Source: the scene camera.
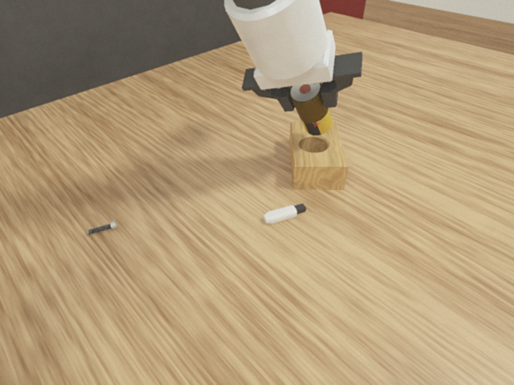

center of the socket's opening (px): (313, 143)
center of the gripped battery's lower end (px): (318, 123)
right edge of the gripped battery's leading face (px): (332, 122)
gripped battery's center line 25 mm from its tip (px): (313, 110)
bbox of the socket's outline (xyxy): [298, 135, 328, 151]
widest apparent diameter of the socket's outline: 30 px
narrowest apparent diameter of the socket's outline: 16 px
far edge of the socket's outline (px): (314, 135)
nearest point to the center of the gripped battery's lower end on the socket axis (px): (315, 123)
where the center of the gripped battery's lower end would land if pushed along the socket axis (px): (316, 143)

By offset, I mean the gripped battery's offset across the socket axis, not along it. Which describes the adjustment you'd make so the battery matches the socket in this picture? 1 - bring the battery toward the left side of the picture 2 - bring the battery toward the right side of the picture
1

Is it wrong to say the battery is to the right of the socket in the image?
No

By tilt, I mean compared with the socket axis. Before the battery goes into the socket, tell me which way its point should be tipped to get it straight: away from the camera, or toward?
Toward

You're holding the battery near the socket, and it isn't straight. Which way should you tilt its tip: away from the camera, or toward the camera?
toward

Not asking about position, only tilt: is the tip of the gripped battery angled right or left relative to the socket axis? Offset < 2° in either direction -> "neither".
right
